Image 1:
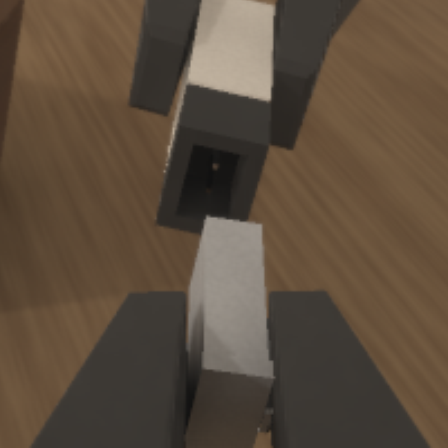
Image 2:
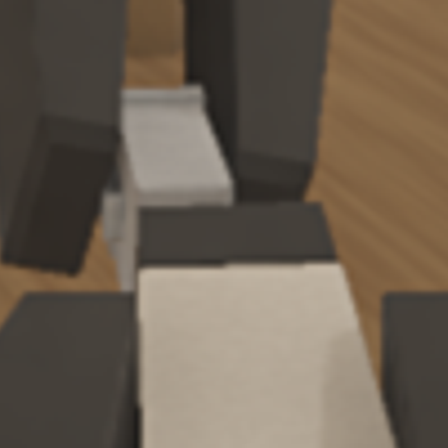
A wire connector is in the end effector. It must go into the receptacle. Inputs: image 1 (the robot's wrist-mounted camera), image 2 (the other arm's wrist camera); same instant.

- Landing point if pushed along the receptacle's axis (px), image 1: (230, 191)
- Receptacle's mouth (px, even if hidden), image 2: (229, 332)
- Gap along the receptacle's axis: 12 mm
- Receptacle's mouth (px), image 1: (211, 186)
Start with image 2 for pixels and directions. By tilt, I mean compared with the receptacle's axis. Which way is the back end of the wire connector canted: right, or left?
It's canted left.
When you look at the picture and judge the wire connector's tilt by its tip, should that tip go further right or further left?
The tip should go further left.
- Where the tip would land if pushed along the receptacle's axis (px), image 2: (188, 335)
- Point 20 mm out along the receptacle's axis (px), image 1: (197, 301)
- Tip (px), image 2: (182, 267)
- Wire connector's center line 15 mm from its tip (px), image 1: (225, 358)
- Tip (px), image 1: (224, 254)
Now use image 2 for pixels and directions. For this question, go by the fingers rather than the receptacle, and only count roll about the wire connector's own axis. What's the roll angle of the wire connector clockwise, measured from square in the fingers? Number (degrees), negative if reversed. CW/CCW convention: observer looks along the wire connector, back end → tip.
+11.3
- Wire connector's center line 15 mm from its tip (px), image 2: (162, 196)
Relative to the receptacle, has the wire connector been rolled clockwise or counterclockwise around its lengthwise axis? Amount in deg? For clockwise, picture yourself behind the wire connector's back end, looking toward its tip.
1.7° counterclockwise
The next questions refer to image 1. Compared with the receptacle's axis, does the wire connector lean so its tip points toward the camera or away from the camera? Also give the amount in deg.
1.5° toward
